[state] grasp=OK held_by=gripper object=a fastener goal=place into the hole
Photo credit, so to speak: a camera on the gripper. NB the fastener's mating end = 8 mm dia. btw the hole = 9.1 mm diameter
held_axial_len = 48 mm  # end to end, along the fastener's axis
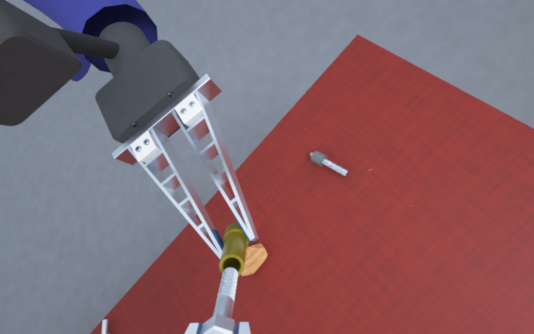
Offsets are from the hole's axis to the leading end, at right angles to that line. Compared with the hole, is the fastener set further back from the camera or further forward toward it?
Further back
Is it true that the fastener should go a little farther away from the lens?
No
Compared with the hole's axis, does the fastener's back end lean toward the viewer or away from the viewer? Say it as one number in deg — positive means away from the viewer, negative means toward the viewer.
+0.1
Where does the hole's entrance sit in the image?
(231, 266)
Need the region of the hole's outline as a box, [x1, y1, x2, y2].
[223, 258, 240, 274]
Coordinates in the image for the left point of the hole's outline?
(223, 264)
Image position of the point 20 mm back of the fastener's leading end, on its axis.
(226, 297)
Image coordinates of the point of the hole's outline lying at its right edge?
(240, 267)
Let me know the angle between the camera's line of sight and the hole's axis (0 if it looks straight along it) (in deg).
29.2
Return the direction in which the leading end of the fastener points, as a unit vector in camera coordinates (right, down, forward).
[-0.02, -0.19, 0.98]
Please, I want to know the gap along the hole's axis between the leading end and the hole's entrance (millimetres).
2.7
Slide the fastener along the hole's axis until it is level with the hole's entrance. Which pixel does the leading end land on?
(230, 271)
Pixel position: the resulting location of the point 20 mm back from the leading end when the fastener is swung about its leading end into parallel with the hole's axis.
(226, 297)
